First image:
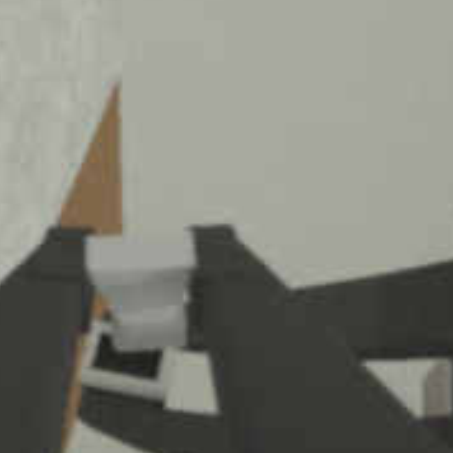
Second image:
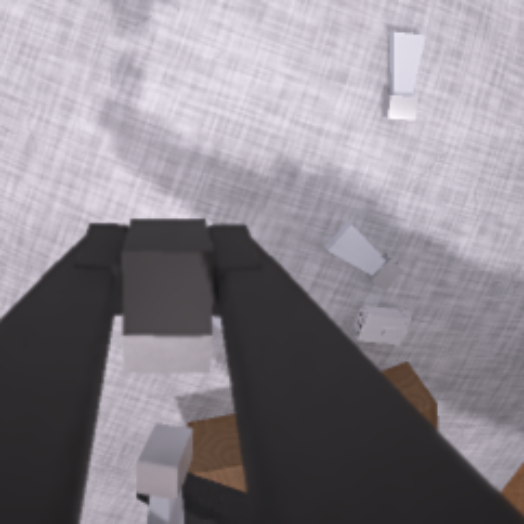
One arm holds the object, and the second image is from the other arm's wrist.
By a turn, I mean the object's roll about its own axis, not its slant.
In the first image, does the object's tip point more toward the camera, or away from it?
Away

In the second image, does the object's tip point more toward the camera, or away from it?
Toward
